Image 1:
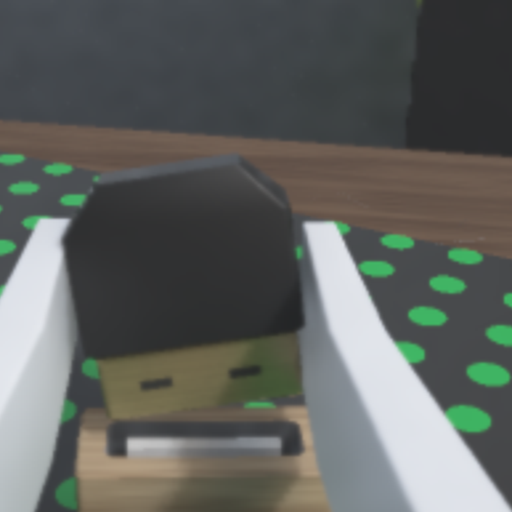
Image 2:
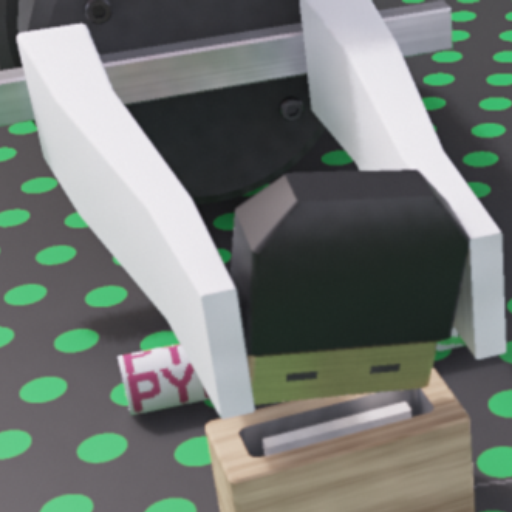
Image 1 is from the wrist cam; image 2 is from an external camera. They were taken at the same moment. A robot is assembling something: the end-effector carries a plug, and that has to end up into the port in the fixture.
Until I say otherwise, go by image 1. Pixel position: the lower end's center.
(205, 396)
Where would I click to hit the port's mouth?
(204, 438)
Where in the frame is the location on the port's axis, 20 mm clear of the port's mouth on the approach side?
(207, 314)
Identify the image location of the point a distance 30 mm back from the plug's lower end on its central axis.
(171, 185)
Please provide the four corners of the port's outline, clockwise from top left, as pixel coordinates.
(107, 421), (298, 420), (306, 456), (104, 457)
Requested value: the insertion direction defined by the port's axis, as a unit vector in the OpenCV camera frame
[-0.02, 0.89, 0.46]
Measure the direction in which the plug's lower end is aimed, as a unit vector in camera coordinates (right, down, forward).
[0.15, 0.94, 0.31]
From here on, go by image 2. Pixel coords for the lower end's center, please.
(332, 380)
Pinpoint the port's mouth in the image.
(337, 419)
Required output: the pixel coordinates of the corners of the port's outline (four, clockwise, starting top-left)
(235, 429), (417, 382), (437, 410), (250, 460)
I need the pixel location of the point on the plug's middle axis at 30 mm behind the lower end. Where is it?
(358, 199)
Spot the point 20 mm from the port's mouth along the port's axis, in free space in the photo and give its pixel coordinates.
(323, 299)
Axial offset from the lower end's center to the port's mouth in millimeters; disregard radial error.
7.0 mm
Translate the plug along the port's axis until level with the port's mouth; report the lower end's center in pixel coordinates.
(337, 420)
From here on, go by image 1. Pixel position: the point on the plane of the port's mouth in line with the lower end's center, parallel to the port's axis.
(204, 437)
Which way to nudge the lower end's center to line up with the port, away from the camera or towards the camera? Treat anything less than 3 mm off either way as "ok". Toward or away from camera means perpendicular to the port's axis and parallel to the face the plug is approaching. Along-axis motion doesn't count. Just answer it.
ok
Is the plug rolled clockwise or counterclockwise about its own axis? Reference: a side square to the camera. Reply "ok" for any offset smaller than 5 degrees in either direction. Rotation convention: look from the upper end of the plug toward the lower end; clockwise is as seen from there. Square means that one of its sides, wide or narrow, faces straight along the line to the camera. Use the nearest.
ok
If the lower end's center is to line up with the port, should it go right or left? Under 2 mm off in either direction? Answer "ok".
ok
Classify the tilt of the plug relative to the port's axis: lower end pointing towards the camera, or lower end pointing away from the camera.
towards
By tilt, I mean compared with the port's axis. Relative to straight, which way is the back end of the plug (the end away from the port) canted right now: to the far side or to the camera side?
Far side
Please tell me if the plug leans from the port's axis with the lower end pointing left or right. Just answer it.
right
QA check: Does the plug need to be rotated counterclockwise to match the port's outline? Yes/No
Yes
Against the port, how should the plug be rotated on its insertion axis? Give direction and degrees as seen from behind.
Anticlockwise 2°
